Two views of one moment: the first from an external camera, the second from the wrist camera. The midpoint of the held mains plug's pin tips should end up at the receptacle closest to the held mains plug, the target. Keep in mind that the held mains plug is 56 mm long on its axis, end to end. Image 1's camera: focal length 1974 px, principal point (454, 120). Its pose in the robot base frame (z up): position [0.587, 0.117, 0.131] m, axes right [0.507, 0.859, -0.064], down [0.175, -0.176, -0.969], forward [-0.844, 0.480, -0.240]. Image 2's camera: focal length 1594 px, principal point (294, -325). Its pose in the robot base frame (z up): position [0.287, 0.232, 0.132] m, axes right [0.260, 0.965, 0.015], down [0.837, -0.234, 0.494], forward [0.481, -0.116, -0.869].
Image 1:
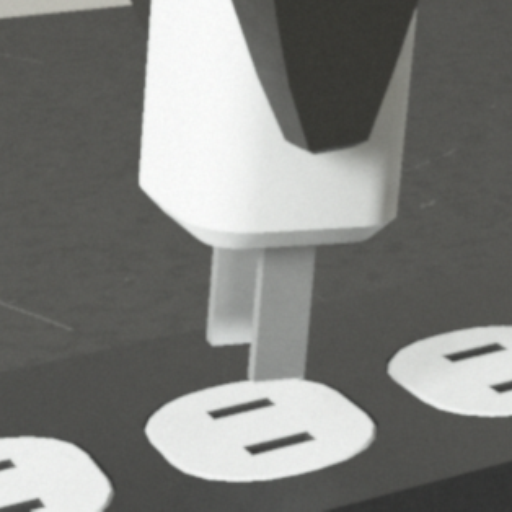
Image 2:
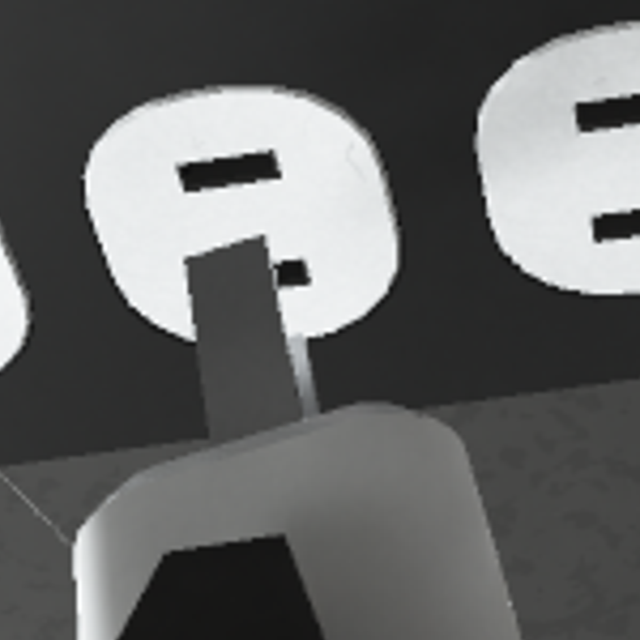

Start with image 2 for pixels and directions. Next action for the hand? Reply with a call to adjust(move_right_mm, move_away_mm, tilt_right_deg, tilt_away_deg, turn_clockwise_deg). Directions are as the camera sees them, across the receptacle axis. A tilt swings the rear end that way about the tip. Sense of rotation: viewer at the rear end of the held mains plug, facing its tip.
adjust(-0.1, 0.8, -9, -2, 2)
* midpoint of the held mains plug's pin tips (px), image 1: (254, 361)
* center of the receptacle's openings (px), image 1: (259, 425)
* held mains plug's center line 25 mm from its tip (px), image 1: (271, 155)
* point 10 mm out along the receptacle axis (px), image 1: (252, 345)
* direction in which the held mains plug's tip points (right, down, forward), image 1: [-0.10, 0.97, 0.23]
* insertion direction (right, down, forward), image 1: [0.06, 0.97, 0.24]
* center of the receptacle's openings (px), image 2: (245, 226)
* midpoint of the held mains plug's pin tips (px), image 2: (246, 298)
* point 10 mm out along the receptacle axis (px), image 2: (244, 330)
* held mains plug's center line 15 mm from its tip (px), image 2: (279, 481)
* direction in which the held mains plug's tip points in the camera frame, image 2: [-0.18, -0.52, 0.84]
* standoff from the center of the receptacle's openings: 8 mm
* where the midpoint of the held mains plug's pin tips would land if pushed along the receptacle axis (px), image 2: (247, 219)
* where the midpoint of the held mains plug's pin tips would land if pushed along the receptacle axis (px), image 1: (259, 422)
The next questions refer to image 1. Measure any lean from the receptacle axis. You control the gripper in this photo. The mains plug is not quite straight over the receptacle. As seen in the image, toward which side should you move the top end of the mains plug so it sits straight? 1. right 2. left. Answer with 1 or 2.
2
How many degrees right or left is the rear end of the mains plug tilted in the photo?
10° right.
